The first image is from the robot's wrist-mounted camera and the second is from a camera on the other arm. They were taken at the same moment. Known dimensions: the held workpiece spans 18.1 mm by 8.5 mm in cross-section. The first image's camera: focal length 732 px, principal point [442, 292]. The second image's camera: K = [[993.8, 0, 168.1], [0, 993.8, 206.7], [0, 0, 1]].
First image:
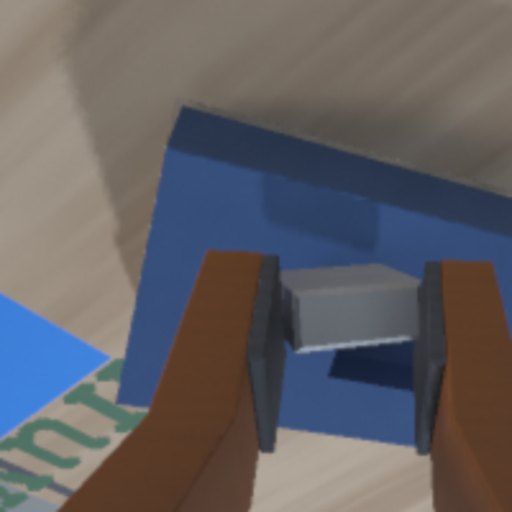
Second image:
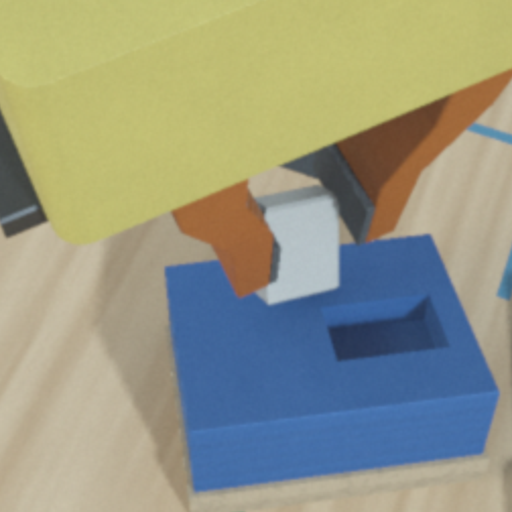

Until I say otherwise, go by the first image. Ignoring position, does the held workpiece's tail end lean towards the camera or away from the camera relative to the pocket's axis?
towards
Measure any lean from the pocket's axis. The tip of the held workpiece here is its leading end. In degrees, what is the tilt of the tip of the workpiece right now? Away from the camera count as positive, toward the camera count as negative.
+18°
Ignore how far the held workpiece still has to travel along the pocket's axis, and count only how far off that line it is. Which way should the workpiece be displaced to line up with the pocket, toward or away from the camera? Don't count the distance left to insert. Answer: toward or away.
away
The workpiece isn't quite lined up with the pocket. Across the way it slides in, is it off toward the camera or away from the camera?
toward
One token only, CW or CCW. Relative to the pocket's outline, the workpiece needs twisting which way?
CW
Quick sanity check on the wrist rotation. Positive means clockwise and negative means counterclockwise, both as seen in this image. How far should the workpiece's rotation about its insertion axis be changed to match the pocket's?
16°
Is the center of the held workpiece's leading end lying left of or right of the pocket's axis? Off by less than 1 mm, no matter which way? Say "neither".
left
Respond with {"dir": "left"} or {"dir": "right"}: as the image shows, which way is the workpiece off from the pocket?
{"dir": "left"}
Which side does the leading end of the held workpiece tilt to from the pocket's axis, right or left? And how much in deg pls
12° left
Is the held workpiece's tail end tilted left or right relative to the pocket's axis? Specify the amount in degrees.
12° right
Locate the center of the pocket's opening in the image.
[405, 354]
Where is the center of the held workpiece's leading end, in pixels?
[326, 291]
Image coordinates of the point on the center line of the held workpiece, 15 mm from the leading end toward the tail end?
[346, 306]
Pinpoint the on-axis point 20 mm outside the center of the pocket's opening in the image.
[425, 421]
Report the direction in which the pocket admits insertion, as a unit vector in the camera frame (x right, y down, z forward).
[-0.20, -0.48, 0.85]
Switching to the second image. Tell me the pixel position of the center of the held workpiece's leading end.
[294, 290]
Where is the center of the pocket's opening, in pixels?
[384, 326]
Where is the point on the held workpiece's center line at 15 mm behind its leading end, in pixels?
[293, 231]
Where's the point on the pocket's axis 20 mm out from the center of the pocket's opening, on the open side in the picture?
[392, 266]
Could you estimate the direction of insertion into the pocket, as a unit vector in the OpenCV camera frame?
[0.06, 0.72, 0.69]
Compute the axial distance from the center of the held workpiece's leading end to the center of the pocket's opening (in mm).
3.5
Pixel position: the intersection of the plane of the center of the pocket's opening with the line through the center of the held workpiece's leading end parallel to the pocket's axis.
[294, 300]
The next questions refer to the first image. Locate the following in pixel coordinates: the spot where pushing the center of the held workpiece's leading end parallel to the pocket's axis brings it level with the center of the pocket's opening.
[325, 282]
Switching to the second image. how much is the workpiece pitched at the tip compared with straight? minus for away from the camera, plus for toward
+21°
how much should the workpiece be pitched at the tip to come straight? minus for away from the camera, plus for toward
-21°
